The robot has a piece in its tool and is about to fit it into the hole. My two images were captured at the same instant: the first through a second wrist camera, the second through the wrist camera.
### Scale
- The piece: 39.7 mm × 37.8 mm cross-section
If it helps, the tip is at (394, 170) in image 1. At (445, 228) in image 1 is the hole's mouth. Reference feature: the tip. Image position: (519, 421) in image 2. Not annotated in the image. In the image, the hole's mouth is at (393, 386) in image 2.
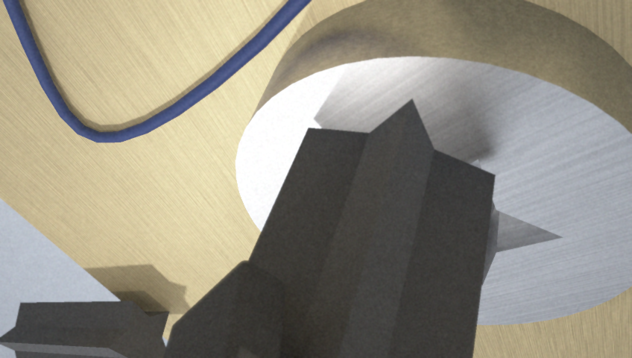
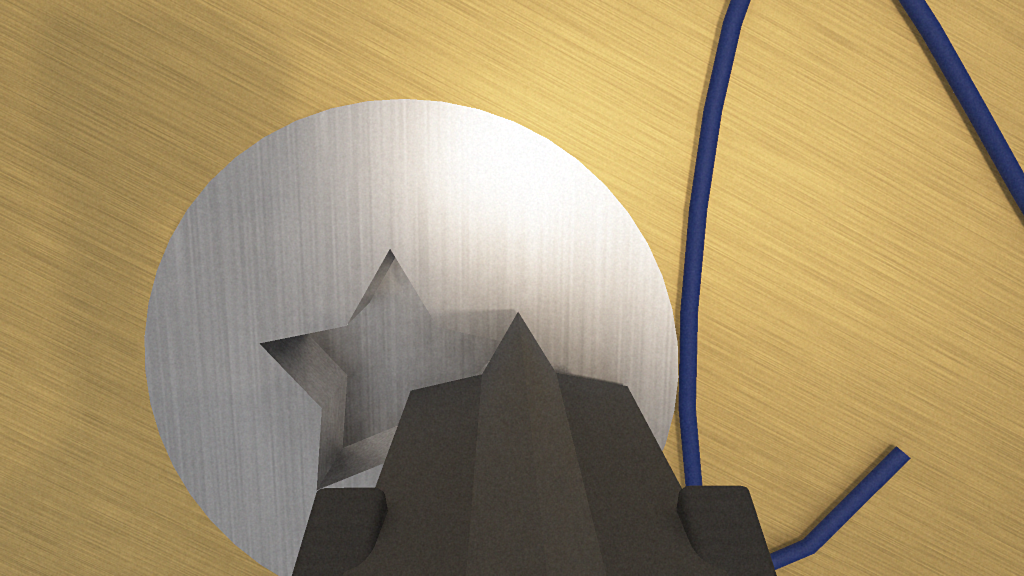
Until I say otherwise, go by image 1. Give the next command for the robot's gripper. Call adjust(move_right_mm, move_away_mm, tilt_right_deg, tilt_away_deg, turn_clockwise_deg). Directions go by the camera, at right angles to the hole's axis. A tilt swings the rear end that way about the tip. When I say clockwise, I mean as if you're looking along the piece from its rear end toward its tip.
adjust(13.8, 20.1, 2, 1, 1)
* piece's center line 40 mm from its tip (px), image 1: (346, 338)
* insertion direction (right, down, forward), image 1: [0.26, -0.75, 0.61]
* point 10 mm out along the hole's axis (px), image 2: (383, 405)
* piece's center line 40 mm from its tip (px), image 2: (527, 532)
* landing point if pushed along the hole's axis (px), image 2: (519, 417)
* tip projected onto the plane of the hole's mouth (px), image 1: (396, 163)

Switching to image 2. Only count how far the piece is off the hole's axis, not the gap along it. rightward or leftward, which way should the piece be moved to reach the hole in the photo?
leftward

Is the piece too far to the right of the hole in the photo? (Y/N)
Y

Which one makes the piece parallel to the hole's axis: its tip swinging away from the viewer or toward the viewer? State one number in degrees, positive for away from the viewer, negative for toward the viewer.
-1
